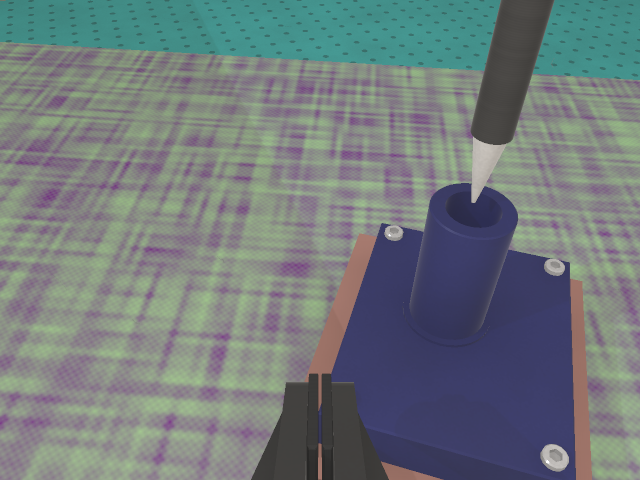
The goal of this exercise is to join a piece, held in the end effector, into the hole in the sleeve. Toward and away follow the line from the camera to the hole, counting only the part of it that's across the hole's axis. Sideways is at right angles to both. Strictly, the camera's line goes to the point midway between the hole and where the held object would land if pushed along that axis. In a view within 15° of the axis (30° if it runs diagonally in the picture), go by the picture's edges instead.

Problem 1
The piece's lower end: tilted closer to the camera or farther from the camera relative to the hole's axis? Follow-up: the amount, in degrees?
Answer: 0°

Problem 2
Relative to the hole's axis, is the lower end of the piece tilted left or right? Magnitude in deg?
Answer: 0°

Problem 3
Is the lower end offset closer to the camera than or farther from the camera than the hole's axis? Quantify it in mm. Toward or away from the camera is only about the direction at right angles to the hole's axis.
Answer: farther, 1.1 mm
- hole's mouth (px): (473, 208)
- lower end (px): (473, 201)
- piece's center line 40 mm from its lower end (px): (511, 58)
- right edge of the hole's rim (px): (502, 215)
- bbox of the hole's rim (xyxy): [445, 191, 502, 227]
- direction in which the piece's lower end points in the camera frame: [-0.02, 0.73, 0.69]
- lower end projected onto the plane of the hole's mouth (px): (472, 206)
